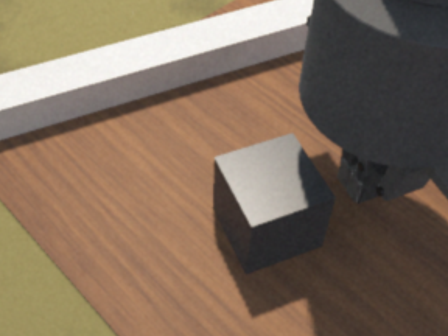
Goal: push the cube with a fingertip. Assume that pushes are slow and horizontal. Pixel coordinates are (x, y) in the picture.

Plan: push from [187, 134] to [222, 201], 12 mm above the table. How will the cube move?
It slides, and turns counterclockwise by about 40° (seen from above).
